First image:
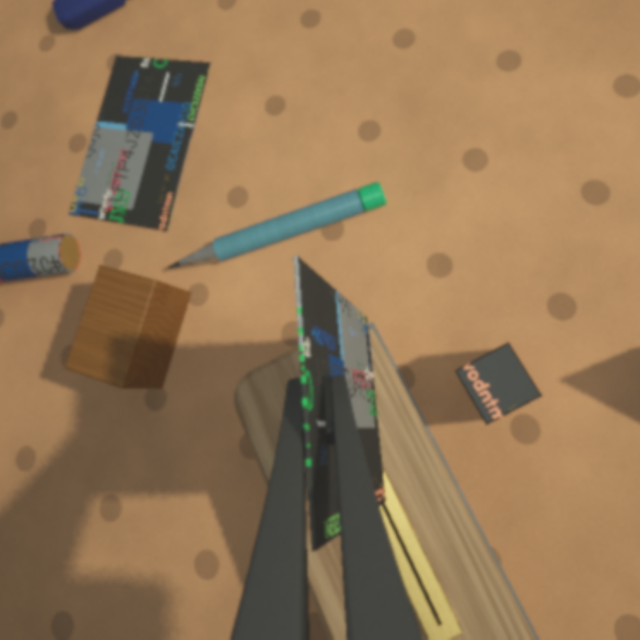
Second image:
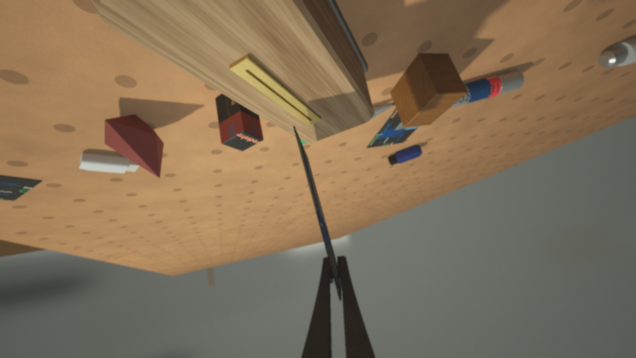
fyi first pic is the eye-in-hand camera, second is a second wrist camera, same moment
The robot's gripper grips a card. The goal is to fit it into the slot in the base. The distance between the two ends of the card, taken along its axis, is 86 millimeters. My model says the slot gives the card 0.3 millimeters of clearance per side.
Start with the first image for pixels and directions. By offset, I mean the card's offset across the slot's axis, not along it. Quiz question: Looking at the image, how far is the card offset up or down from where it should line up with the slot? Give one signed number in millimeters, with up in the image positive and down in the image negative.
+35 mm
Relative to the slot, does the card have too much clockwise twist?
Yes.
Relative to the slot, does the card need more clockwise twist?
No.
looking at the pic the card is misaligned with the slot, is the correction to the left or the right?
to the right
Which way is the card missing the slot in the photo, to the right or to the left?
It's missing it to the left.
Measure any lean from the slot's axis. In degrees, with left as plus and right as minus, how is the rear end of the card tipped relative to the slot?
+6°
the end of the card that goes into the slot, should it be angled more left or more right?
left
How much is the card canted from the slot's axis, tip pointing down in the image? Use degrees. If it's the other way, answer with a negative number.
+1
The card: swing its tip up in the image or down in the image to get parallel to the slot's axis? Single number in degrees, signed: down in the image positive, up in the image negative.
-1
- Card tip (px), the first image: [375, 405]
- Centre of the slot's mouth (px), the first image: [394, 527]
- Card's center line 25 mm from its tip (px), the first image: [360, 402]
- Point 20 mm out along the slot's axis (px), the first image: [392, 538]
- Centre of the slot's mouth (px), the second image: [285, 100]
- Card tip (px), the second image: [301, 145]
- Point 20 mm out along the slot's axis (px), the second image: [290, 136]
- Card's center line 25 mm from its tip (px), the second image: [312, 182]
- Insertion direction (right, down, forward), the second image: [-0.16, -0.95, 0.27]
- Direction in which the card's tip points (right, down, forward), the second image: [-0.26, -0.93, 0.26]
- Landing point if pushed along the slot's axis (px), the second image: [299, 130]
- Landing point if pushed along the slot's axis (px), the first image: [377, 405]
